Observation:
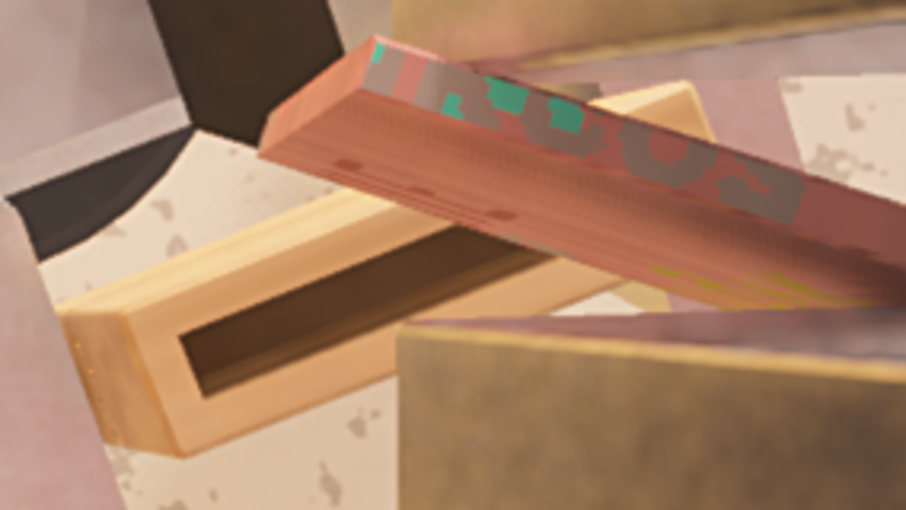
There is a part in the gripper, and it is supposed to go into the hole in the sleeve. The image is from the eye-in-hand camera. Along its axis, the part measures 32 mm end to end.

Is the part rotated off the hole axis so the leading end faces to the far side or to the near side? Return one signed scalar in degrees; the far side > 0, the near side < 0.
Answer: 7
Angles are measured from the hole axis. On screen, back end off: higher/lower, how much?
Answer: Higher, 2°
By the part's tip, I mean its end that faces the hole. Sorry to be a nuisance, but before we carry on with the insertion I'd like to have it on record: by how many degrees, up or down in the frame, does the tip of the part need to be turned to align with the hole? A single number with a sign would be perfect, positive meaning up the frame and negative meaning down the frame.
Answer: +2°
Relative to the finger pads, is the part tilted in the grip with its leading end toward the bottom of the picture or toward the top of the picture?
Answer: down
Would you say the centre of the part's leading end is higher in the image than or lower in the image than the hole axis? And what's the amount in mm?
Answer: 2.0 mm higher
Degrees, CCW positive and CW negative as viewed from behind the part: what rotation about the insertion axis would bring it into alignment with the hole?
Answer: 41°
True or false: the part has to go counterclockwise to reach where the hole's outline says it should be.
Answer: True.
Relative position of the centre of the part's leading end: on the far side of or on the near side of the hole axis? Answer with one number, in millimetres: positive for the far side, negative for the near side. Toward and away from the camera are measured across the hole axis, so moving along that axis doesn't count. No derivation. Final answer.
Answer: 0.3
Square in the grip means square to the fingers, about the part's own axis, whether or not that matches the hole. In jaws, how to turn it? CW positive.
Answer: -20°
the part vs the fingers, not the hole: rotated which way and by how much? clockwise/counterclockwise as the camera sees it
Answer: clockwise, 20°
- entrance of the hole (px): [434, 271]
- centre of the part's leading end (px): [523, 220]
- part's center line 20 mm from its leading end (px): [626, 193]
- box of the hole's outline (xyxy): [176, 138, 694, 402]
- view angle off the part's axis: 11 deg
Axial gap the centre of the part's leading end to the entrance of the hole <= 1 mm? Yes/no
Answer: no
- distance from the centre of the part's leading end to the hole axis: 2.0 mm
